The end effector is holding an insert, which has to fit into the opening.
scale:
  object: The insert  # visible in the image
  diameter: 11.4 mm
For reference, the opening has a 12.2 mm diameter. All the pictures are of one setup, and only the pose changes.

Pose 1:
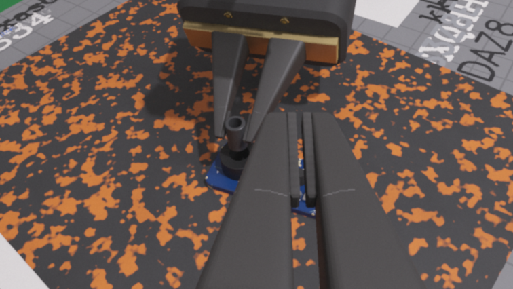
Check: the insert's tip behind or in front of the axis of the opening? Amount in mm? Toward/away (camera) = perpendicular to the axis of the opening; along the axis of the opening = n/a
0 mm

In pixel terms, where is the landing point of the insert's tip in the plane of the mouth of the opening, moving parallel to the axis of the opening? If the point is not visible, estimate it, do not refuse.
(239,153)

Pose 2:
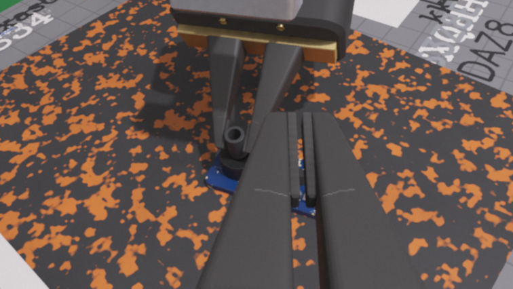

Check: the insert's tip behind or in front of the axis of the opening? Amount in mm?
0 mm

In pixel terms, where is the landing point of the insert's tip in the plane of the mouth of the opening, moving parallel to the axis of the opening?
(239,153)

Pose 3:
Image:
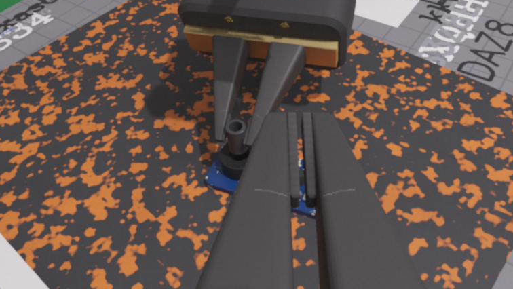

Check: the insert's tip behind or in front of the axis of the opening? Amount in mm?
0 mm

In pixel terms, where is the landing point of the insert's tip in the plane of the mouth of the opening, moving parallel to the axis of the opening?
(239,152)

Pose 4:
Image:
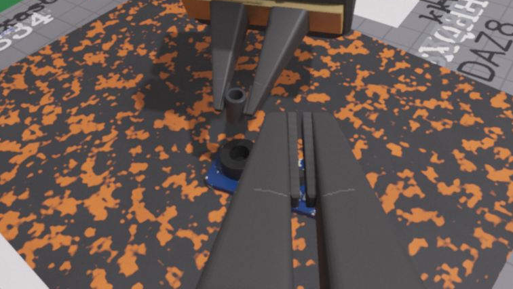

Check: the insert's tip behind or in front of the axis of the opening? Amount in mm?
2 mm behind

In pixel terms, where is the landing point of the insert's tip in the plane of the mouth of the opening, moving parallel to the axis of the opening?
(240,150)

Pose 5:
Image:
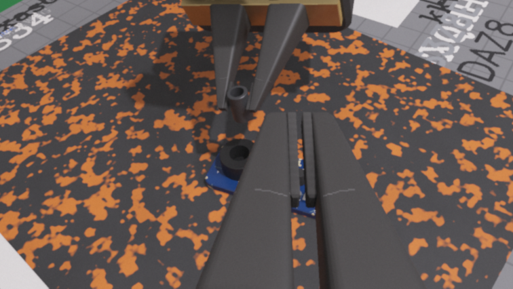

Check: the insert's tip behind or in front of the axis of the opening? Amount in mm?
4 mm behind

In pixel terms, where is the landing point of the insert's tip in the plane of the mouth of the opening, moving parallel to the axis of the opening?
(247,147)
